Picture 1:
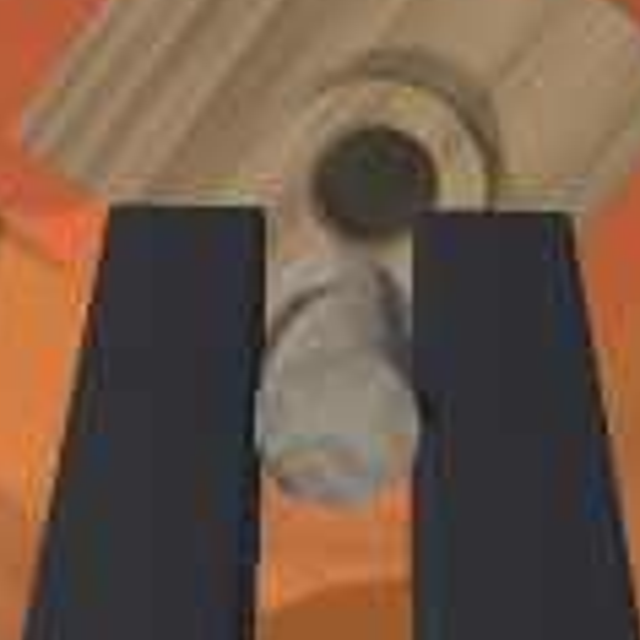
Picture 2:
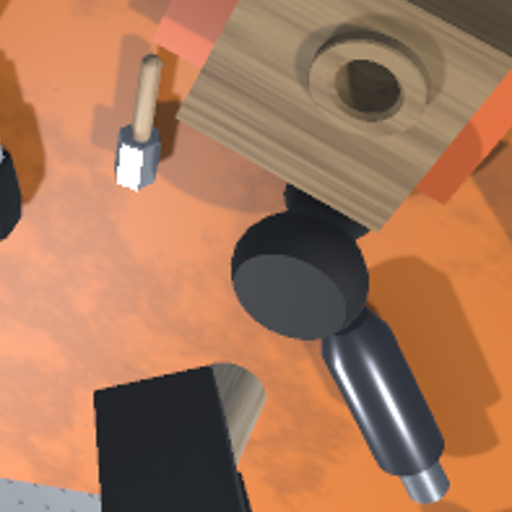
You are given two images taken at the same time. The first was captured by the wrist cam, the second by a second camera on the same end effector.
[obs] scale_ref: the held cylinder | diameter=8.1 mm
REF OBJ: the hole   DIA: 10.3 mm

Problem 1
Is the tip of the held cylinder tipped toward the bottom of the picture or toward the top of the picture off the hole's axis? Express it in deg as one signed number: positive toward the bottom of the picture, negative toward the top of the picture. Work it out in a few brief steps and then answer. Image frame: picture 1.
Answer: Tip at (338, 315)
30 mm back along its center line: (336, 422)
If it were straight, that would be at (313, 420)
The difference has a component of 1.9 px toward the bottom of the picture
At about 19.74 px/mm, that's 1.9 / 19.74 = 0.1 mm
Its tail end leans asin(0.1 / 30) = 0° that way
=> 0
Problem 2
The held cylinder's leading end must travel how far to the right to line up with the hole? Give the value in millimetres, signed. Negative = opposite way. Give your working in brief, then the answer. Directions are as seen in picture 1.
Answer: Tip at (338, 315), hole at (379, 187)
Gap along the axis ≈ 62.3 mm
Pushed straight in, it lands at (369, 186)
Its miss has a component of 9.9 px to the left
Scale that way ≈ 11.85 px/mm
Offset = 9.9 / 11.85 = 0.8 mm
=> 0.8
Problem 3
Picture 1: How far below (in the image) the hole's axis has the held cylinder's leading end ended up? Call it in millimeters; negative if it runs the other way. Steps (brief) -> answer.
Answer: Tip at (338, 315), hole at (379, 187)
Gap along the axis ≈ 62.3 mm
Pushed straight in, it lands at (369, 186)
Its miss has a component of 0.8 px toward the top of the picture
Scale that way ≈ 11.81 px/mm
Offset = 0.8 / 11.81 = 0.1 mm
=> -0.1
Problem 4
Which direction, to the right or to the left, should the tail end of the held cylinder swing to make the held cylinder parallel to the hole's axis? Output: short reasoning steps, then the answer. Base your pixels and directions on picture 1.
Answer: Tip at (338, 315)
30 mm back along its center line: (336, 422)
If it were straight, that would be at (313, 420)
The difference has a component of 23.7 px to the right
At about 20.19 px/mm, that's 23.7 / 20.19 = 1.2 mm
Its tail end leans asin(1.2 / 30) = 2° that way, so its tip points to the left
=> Left
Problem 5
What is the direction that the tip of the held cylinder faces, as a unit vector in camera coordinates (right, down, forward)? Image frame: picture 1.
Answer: [-0.01, -0.21, 0.98]
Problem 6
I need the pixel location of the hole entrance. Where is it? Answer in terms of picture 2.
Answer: (364, 90)
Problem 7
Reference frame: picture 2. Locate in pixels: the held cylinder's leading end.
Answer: (233, 387)
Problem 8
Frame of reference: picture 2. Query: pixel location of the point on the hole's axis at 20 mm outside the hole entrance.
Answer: (329, 168)
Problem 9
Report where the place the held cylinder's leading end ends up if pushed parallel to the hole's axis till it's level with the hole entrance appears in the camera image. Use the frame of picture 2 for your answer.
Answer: (365, 94)
